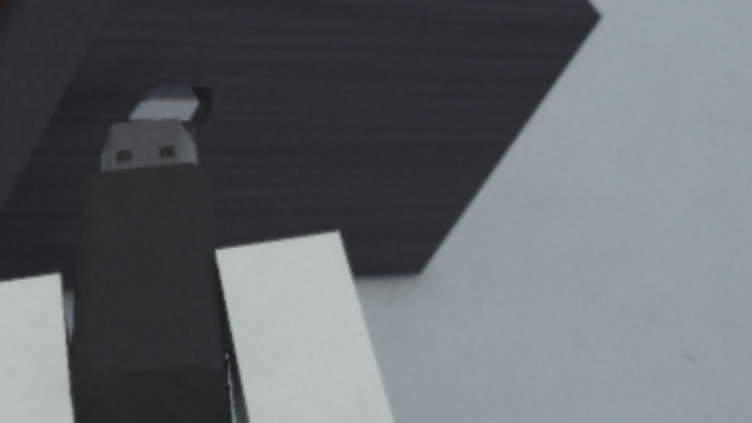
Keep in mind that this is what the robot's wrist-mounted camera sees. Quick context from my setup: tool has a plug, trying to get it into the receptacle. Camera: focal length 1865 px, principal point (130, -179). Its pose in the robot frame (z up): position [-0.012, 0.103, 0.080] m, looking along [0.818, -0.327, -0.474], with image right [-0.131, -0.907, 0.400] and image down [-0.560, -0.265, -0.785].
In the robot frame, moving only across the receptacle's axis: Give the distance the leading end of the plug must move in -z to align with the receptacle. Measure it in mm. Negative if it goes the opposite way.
-0.1

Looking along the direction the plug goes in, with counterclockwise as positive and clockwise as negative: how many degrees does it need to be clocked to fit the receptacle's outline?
-28°

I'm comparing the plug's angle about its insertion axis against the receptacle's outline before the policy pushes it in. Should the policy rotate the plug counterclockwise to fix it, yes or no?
No.

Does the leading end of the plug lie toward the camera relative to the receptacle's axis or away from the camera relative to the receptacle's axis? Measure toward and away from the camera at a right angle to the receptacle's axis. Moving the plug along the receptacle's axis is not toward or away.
Toward

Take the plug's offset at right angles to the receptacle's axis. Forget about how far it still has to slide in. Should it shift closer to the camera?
No

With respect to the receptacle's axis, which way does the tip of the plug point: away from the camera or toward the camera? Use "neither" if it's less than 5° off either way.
Away

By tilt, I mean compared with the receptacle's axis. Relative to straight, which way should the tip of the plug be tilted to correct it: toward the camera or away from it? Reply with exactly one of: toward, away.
toward

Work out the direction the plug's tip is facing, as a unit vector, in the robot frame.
[0.96, -0.21, -0.17]

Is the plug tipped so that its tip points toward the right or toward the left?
Its tip points toward the right.

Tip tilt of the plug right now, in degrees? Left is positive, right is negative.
-13°

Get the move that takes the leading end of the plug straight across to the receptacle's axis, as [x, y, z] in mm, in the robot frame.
[1.1, -3.9, 0.1]

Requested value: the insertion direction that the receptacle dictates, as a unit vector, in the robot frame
[0.96, 0.28, 0.00]

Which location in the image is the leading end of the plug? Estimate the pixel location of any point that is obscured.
(149, 156)

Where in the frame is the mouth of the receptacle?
(168, 117)

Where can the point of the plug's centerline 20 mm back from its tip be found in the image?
(152, 294)

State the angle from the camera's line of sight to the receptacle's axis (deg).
54°

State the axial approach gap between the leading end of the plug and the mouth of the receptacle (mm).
4.6 mm

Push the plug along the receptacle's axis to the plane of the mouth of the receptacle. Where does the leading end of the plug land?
(129, 117)

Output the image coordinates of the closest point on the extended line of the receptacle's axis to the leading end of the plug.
(188, 155)

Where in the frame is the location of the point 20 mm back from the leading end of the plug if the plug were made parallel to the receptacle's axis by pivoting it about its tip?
(248, 347)
